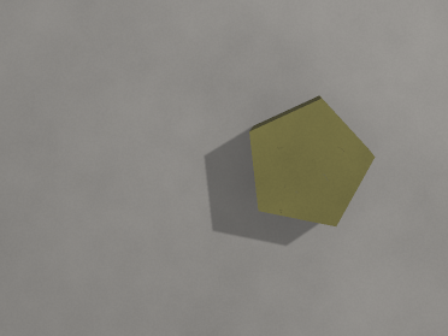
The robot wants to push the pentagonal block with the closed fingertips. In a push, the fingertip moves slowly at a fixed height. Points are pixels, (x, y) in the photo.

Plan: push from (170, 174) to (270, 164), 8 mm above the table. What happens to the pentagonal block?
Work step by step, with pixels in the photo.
In the photo, it goes mostly right.
The center of mass is at (307, 160).
The push's line passes through the center of mass.
Pushing right, through the center of mass, slides it with almost no turn.
Answer: It slides along with almost no turn.
